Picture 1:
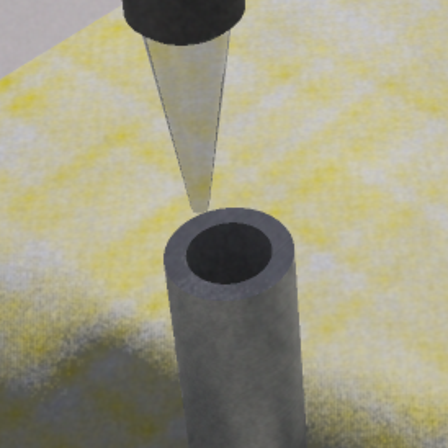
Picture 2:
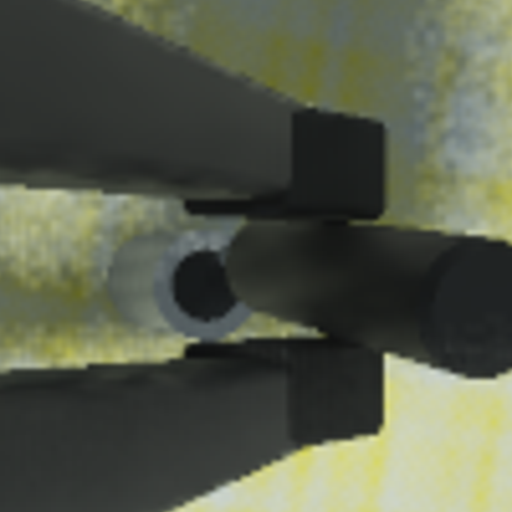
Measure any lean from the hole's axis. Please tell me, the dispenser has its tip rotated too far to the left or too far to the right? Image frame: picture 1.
Too far to the left.
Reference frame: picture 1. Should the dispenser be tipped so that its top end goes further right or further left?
left
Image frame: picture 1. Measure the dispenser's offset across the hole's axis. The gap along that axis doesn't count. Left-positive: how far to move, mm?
-2 mm
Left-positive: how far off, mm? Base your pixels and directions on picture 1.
2 mm
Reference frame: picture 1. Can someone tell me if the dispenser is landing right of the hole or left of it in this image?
It's landing left of it.
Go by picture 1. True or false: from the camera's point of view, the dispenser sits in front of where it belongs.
True
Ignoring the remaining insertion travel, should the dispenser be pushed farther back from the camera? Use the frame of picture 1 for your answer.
Yes.
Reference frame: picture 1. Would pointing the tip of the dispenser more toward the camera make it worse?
Yes
